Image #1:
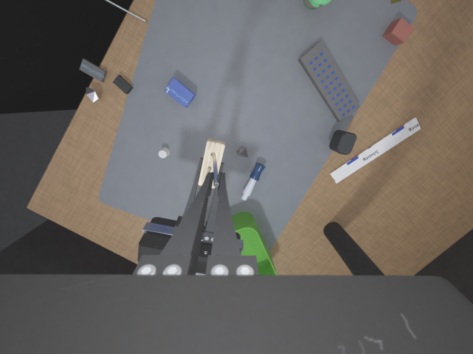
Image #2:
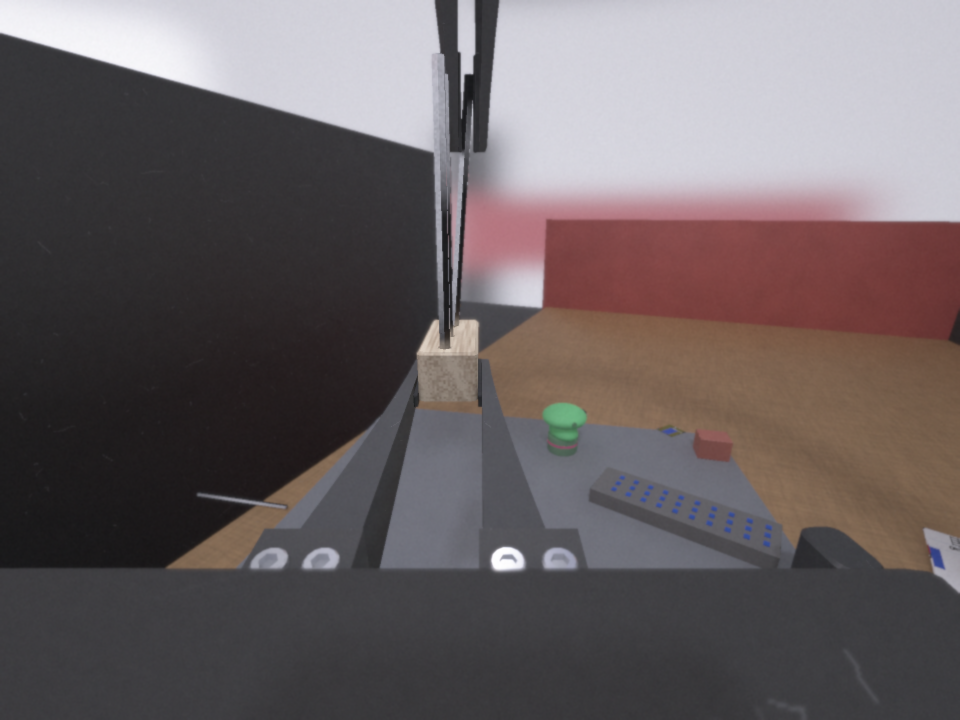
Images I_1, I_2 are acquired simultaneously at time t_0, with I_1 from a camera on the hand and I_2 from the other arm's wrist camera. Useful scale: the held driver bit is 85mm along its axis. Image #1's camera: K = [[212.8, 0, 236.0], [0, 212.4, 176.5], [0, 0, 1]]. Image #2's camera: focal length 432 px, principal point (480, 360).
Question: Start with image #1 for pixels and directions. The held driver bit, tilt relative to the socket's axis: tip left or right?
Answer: left
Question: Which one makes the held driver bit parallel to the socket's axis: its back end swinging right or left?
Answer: left
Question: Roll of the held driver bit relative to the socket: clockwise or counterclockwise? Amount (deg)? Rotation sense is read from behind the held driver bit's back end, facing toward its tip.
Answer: Can't tell exactly from this view: somewhere between 14° clockwise and 50° counterclockwise. I'd look again from closer, or from another side.
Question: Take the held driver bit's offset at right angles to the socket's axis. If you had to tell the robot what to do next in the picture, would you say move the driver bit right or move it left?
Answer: I'd say move it left.
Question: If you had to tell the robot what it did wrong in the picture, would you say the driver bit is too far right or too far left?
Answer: I'd say it's too far right.
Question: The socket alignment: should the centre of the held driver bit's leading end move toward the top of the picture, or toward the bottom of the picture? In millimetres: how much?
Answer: down, 0.1 mm
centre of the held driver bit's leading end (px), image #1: (213, 154)
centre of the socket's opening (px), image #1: (212, 154)
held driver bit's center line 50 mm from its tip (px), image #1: (215, 169)
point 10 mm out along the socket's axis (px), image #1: (212, 156)
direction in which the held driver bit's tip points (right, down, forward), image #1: [-0.12, -0.34, 0.93]
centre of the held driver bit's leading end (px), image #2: (454, 325)
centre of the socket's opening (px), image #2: (451, 326)
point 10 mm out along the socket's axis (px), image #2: (450, 300)
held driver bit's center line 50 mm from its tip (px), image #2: (462, 187)
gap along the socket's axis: 0.3 mm
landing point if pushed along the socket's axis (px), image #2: (454, 325)
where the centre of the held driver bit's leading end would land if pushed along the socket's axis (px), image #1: (214, 154)
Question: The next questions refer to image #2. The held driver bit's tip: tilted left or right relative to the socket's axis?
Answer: left
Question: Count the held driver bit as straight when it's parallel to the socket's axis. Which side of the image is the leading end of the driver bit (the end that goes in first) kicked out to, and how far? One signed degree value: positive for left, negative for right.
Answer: 4°
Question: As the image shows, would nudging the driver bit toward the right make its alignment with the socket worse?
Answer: Yes
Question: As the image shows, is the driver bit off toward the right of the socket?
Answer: Yes
